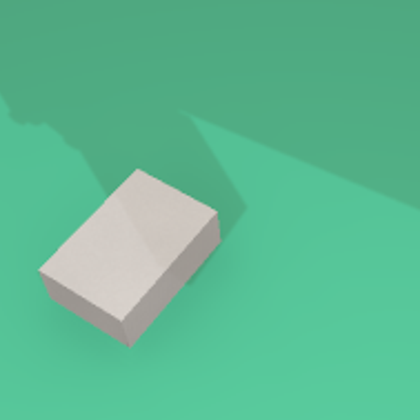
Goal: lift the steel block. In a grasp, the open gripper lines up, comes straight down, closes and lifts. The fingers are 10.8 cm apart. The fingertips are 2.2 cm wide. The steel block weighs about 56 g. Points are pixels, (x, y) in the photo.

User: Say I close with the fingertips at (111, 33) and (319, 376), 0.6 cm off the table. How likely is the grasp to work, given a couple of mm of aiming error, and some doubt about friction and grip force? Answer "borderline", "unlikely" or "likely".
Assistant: unlikely
